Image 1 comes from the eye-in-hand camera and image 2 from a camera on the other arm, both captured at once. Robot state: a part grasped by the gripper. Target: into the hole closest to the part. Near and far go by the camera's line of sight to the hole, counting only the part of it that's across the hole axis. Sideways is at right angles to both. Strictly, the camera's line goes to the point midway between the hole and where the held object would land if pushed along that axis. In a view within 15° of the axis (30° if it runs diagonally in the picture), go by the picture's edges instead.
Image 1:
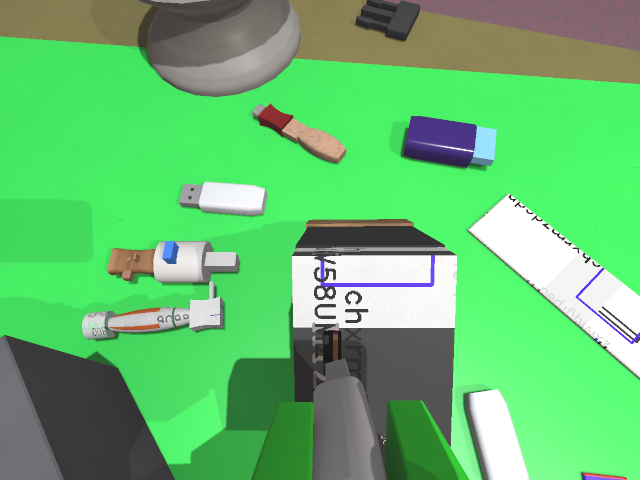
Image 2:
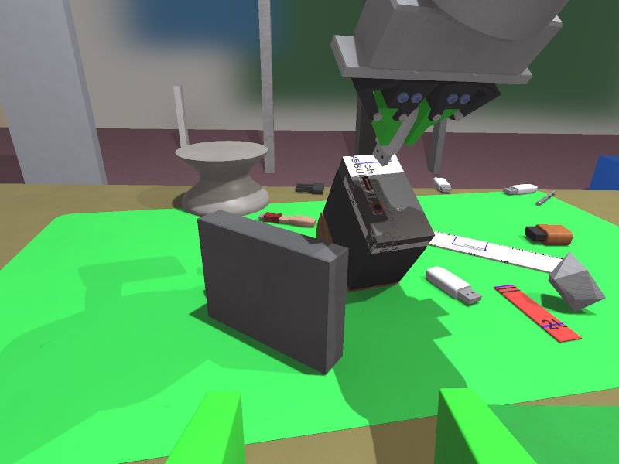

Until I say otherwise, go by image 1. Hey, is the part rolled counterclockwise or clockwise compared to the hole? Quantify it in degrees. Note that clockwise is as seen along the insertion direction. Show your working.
Across its tip, its midline runs from [332, 388] to [352, 383]
Matched to the hole, that would run from [331, 386] to [352, 385]
So it's rolled about 15° counterclockwise
Answer: Counterclockwise, 15°

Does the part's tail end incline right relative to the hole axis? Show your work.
Tip at [342, 386]
20 mm back along its center line: [349, 443]
If it were straight, that would be at [343, 443]
The difference has a component of 5.4 px right
At about 5.98 px/mm, that's 5.4 / 5.98 = 0.9 mm
Its tail end leans asin(0.9 / 20) = 3° that way, so its tip points left
Answer: Yes

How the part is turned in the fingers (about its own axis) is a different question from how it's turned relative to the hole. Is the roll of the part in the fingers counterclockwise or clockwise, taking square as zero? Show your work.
Across its tip, its midline runs from [332, 388] to [352, 383]
Square in the fingers, that would run from [331, 386] to [352, 385]
So it's rolled about 15° counterclockwise
Answer: Counterclockwise

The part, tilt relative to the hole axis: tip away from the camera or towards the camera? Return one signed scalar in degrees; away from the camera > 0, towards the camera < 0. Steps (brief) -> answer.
Tip at [342, 386]
20 mm back along its center line: [349, 443]
If it were straight, that would be at [343, 443]
The difference has a component of 0.2 px towards the camera
At about 5.51 px/mm, that's 0.2 / 5.51 = 0.0 mm
Its tail end leans asin(0.0 / 20) = 0° that way
Answer: 0

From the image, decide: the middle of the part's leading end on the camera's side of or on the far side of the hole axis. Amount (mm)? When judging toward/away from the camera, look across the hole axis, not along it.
Camera's side, 1.7 mm

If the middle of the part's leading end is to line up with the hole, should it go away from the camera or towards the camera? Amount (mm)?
Away, 1.7 mm
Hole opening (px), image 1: [332, 352]
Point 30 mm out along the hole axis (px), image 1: [330, 415]
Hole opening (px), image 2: [367, 183]
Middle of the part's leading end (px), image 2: [379, 159]
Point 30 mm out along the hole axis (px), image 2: [381, 152]
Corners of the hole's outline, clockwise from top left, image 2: [361, 176], [367, 176], [373, 189], [367, 190]
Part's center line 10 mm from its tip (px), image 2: [385, 148]
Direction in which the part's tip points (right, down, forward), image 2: [-0.22, 0.55, 0.80]
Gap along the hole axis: 21.4 mm
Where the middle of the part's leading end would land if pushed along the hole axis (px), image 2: [369, 181]
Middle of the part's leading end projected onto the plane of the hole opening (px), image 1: [341, 347]
